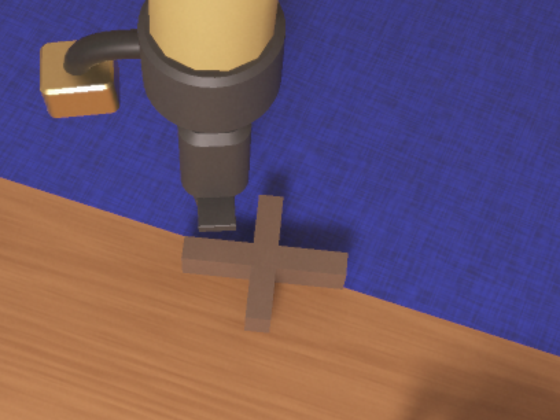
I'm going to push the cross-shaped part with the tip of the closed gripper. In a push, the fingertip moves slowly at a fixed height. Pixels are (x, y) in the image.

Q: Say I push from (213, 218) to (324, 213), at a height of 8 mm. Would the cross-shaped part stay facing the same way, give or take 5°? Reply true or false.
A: false
